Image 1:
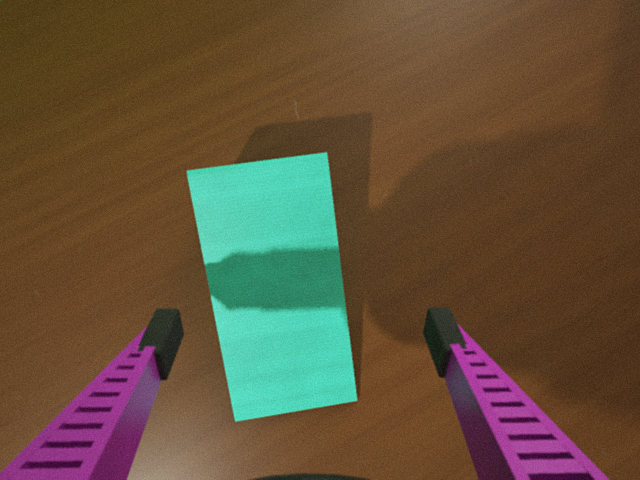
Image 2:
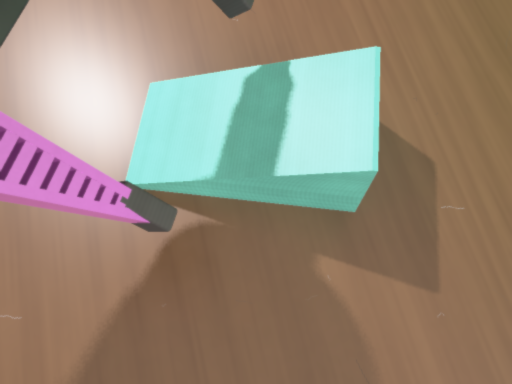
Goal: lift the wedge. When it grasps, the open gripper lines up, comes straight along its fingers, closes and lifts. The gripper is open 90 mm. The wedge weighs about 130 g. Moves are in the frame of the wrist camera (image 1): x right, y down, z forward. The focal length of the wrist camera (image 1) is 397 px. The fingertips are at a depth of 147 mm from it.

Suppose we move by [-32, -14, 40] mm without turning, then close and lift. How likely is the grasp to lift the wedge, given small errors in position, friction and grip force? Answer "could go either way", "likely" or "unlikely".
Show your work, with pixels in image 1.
Open fingertips: [143, 273] and [335, 273]
Their height above the table: 11 mm
Way in: a finger hits the wedge at [339, 306].
Answer: unlikely
